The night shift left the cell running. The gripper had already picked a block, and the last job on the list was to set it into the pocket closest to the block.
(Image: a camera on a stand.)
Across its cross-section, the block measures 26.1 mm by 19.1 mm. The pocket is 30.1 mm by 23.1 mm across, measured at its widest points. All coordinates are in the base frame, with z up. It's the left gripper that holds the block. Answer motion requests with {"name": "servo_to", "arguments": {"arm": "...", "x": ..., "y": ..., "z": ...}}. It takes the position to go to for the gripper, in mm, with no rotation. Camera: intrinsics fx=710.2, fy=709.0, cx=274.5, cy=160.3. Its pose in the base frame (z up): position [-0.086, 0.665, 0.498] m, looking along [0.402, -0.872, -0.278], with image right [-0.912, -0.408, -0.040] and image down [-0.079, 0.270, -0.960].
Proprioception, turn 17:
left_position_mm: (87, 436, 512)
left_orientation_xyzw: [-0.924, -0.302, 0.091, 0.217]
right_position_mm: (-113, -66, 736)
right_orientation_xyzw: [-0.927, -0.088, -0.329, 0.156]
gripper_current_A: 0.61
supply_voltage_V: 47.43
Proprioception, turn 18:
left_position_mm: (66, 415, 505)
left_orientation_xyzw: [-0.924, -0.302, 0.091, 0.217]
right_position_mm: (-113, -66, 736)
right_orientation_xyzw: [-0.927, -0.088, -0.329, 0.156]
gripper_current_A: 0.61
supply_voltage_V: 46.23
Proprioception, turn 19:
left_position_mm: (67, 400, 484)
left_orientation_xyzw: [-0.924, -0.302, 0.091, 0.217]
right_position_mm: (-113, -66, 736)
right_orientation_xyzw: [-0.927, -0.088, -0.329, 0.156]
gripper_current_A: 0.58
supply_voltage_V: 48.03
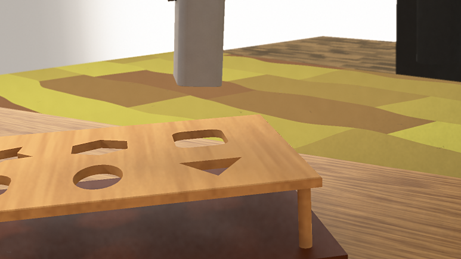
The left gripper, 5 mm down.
{"name": "servo_to", "arguments": {"arm": "left", "x": 67, "y": 400, "z": 479}}
